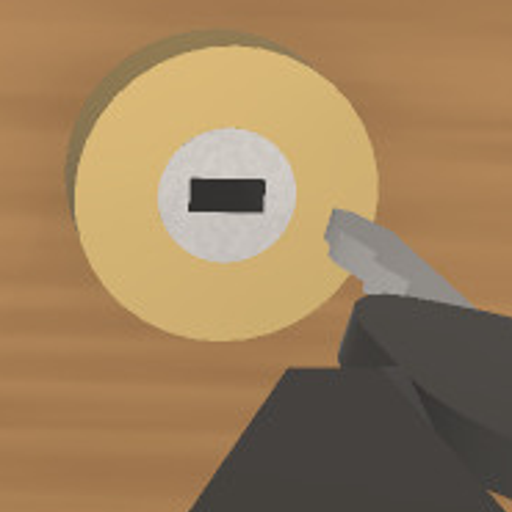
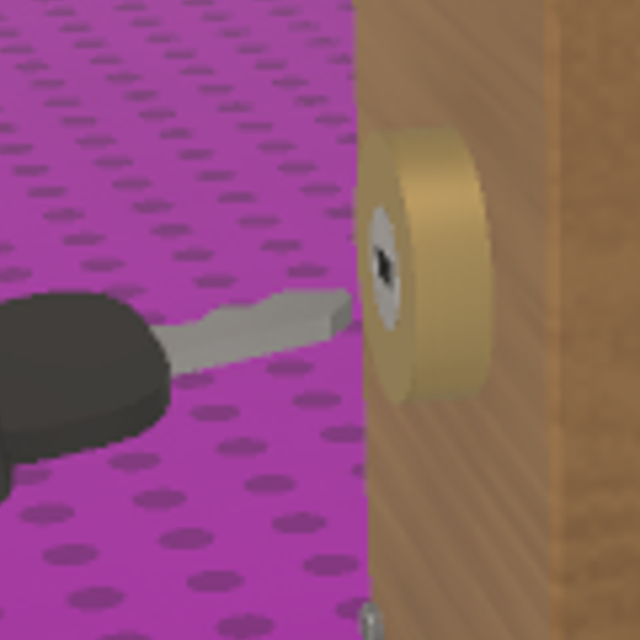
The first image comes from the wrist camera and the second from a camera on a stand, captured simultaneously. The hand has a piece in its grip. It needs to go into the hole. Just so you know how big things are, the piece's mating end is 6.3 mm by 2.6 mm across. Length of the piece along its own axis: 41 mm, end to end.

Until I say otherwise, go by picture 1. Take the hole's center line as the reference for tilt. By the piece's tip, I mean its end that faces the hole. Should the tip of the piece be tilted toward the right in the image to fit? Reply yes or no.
yes

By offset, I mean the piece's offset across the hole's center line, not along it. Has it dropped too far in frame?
Yes

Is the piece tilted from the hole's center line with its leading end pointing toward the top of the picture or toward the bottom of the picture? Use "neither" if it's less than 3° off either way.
Up

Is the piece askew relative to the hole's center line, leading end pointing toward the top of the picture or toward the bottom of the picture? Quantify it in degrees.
5° up

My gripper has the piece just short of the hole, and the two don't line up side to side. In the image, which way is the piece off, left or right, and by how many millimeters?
Right, 8 mm

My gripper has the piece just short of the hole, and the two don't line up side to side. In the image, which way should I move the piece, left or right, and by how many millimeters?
Left, 8 mm

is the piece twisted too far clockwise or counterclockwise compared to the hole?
clockwise
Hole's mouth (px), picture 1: (227, 195)
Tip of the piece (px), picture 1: (338, 223)
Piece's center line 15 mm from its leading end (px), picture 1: (417, 301)
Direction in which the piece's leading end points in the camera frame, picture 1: [-0.19, -0.23, 0.95]
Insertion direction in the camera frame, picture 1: [-0.06, -0.14, 0.99]
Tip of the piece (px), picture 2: (348, 305)
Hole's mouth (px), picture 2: (384, 268)
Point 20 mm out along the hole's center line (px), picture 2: (181, 286)
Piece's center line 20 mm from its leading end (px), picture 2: (147, 350)
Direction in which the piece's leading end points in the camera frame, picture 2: [0.89, -0.22, 0.40]
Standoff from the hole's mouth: 6 mm
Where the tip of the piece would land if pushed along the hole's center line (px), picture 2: (404, 299)
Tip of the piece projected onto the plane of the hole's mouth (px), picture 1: (321, 204)

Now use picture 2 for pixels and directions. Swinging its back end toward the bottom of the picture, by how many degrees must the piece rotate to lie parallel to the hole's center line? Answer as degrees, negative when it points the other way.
-7

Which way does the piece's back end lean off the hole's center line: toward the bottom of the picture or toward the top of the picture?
Down
